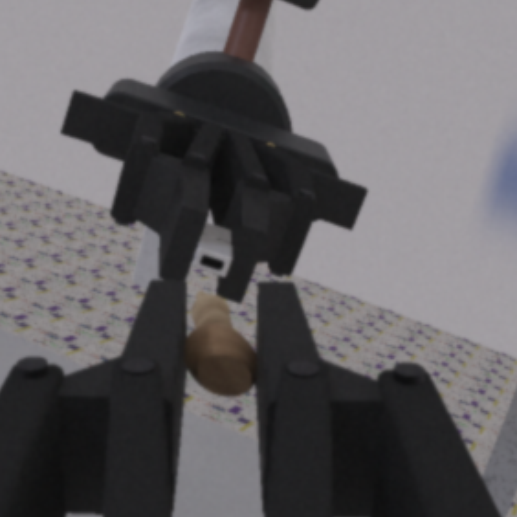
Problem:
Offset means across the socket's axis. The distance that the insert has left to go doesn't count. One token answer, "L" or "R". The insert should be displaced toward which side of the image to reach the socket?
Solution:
R
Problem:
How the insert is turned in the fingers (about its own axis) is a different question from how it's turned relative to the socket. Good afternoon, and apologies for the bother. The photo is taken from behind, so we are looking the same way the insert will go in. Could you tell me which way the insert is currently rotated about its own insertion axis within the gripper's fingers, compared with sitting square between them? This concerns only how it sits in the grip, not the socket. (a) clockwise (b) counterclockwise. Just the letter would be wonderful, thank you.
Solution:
a
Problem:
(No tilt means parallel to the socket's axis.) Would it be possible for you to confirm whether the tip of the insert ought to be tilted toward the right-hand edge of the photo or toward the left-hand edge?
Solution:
It ought to be tilted toward the right-hand edge.
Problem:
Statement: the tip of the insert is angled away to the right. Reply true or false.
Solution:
false
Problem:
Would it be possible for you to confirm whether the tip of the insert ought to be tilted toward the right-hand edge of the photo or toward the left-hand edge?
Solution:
It ought to be tilted toward the right-hand edge.
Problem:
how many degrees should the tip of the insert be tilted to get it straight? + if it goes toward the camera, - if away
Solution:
+5°
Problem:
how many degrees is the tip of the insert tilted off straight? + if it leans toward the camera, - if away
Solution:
-5°
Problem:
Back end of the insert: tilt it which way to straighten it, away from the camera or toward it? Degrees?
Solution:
Away from the camera, 5°
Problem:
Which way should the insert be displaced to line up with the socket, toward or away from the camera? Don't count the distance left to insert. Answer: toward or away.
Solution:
away
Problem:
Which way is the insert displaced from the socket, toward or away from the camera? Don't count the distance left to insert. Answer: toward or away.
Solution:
toward
